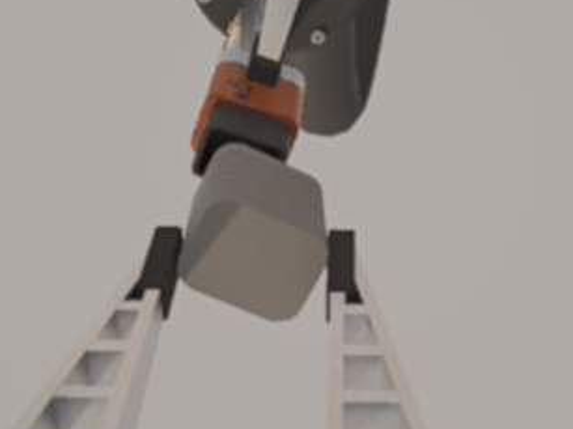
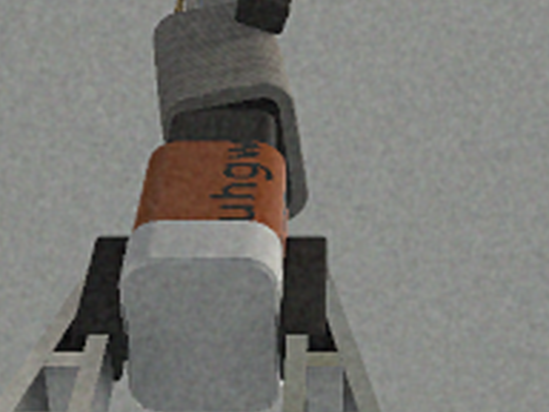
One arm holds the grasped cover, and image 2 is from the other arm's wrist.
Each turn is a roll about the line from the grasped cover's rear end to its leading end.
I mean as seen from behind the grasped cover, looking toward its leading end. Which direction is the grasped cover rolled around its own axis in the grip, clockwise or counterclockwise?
Clockwise
